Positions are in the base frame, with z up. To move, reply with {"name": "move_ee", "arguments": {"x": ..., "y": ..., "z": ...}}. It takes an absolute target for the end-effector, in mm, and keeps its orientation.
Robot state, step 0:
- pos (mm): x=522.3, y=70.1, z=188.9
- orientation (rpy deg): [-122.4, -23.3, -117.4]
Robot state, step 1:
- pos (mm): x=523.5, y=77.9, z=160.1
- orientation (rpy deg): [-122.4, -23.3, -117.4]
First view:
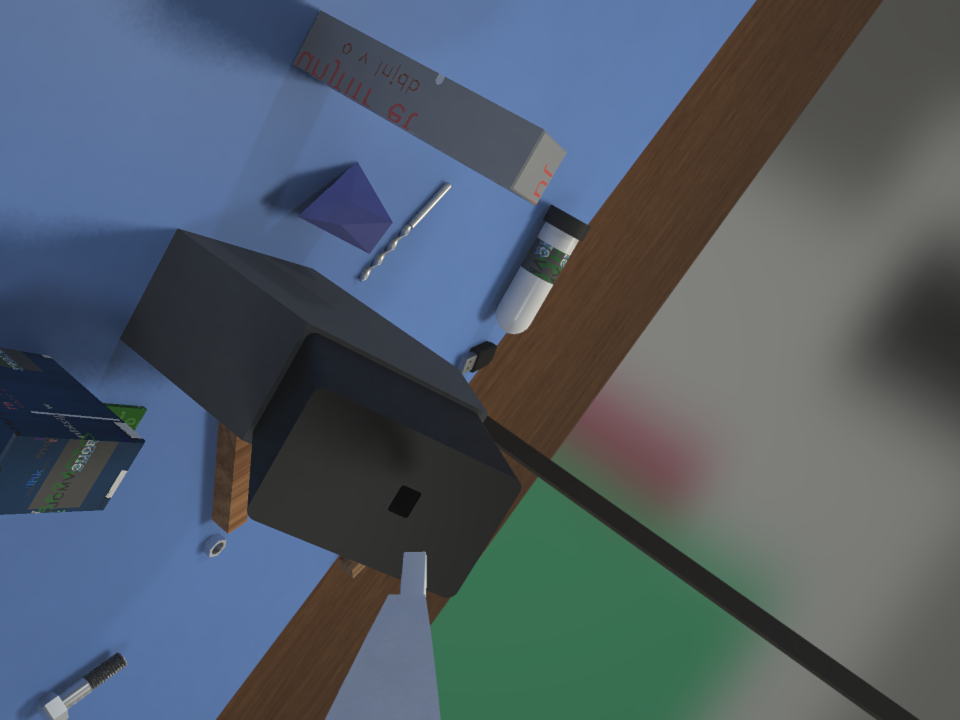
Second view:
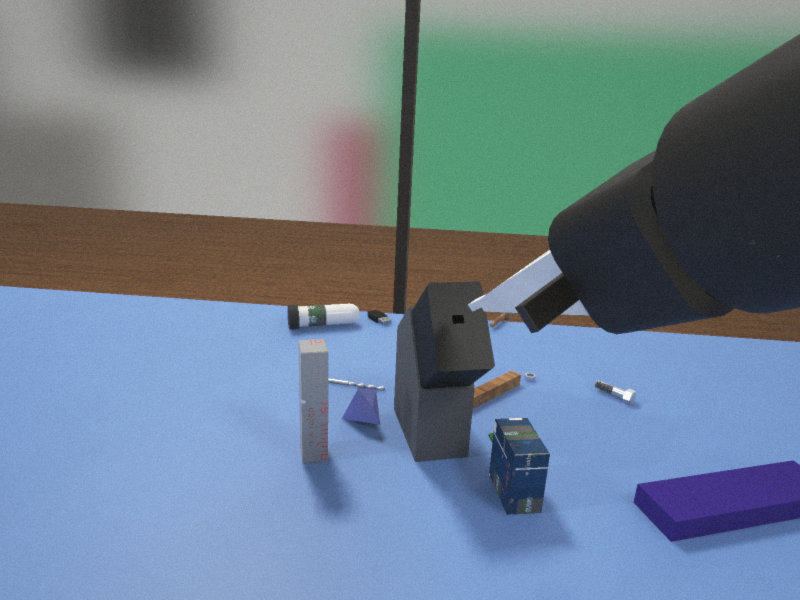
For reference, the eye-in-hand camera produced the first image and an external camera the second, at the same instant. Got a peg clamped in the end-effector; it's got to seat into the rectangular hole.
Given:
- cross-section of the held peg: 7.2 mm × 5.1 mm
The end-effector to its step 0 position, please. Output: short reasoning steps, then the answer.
Now at x=523.5, y=77.9, z=160.1
Move by x=-1.2, y=-7.8, z=28.8
x: 523.5 - 1.2 = 522.3
y: 77.9 - 7.8 = 70.1
z: 160.1 + 28.8 = 188.9
Answer: {"name": "move_ee", "arguments": {"x": 522.3, "y": 70.1, "z": 188.9}}
